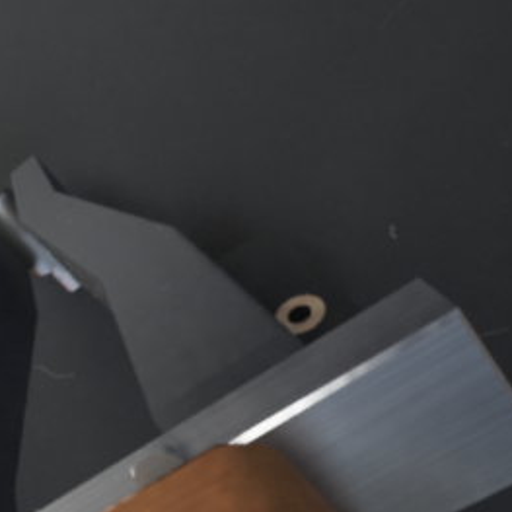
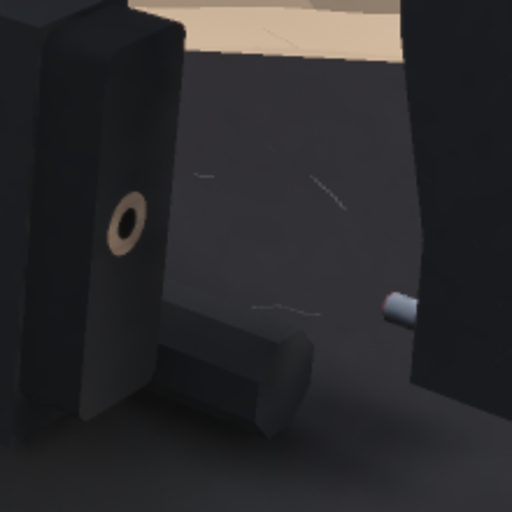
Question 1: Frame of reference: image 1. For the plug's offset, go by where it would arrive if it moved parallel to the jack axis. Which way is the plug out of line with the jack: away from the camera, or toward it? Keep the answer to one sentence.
It is out of line away from the camera.
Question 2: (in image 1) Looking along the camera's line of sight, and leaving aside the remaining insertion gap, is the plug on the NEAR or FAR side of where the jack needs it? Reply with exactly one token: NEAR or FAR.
FAR
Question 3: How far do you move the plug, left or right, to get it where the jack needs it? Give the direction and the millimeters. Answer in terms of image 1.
36.8 mm right
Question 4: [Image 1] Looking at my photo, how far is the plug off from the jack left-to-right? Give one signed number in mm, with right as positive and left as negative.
-36.8 mm
